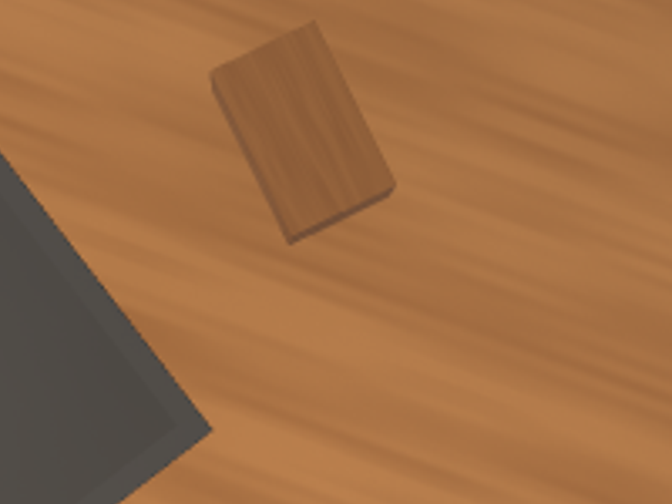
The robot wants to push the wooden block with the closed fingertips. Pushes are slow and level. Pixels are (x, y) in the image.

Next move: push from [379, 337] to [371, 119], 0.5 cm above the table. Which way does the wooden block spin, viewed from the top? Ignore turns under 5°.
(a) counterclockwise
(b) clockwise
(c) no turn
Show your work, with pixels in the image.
In the image, it goes mostly up.
The center of mass is at [301, 135]. Projected to the push's height, it's at [300, 140].
The push's line passes right of the center of mass.
Pushing up, right of the center of mass, turns it counterclockwise.
Answer: a
